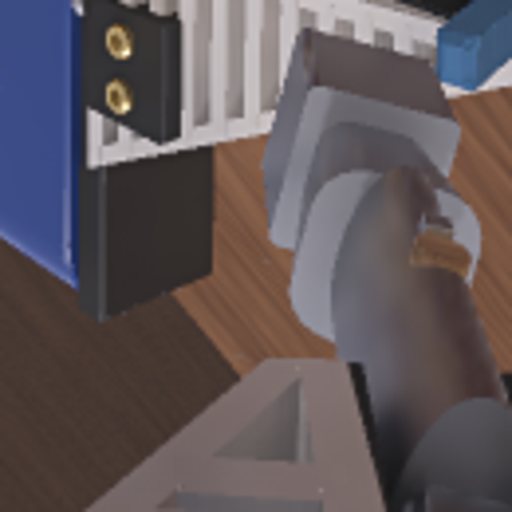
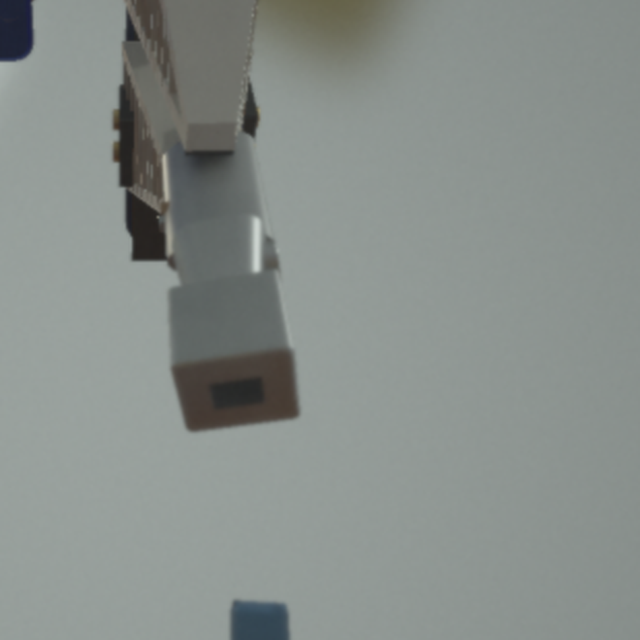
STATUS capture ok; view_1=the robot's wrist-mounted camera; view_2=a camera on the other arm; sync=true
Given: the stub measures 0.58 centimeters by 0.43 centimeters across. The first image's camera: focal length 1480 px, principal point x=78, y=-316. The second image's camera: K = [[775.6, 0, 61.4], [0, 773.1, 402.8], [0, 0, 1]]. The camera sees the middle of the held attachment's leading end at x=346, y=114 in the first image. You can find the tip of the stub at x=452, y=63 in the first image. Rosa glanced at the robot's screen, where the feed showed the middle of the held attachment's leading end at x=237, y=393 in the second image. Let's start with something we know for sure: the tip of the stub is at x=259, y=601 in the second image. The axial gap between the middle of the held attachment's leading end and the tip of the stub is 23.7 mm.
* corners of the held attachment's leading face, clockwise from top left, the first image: x=298, y=24, x=435, y=60, x=394, y=204, x=259, y=168
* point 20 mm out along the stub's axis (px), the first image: x=372, y=130
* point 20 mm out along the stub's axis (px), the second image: x=258, y=426
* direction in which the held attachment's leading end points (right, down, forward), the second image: [-0.06, 0.73, -0.68]
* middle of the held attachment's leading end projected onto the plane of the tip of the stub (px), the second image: x=236, y=600
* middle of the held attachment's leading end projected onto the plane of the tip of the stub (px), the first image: x=445, y=36

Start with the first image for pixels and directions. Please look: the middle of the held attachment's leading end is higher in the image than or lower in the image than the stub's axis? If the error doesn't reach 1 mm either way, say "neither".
higher

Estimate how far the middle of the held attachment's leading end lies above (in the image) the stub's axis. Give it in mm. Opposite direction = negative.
2.6

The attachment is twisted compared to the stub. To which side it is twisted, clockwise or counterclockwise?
Clockwise

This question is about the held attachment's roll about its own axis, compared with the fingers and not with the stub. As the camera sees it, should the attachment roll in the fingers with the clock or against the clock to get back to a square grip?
against the clock

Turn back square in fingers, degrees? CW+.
-12.8°

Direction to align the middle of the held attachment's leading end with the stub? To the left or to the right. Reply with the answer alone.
right

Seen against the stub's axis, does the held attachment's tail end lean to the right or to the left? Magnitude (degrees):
right, 30.4 degrees

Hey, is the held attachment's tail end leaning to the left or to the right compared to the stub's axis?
right

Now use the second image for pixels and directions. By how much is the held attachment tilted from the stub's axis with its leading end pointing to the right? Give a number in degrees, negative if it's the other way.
5.5

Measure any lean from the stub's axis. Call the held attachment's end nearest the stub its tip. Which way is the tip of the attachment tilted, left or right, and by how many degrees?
Right, 5.5 degrees
